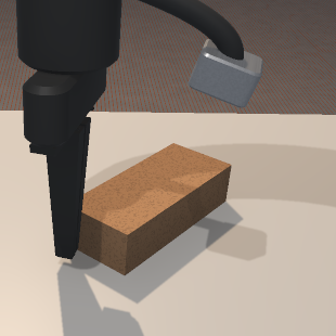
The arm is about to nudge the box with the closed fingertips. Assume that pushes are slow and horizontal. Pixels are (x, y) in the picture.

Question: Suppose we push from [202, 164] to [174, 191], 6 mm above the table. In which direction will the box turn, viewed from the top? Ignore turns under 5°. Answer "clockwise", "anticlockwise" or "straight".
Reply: straight
